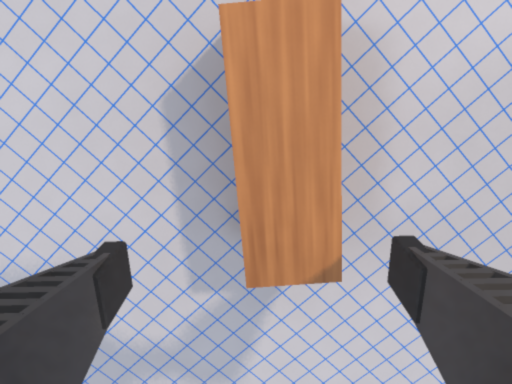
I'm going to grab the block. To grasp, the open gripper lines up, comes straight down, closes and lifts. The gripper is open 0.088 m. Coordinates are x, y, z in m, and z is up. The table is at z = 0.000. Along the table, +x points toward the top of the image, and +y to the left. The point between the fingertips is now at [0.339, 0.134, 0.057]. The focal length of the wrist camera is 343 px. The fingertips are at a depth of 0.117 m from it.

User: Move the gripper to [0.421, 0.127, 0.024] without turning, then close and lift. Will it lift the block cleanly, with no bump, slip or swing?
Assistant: Yes

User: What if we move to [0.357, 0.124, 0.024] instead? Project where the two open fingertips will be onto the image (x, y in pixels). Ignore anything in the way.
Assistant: [176, 185] and [388, 180]
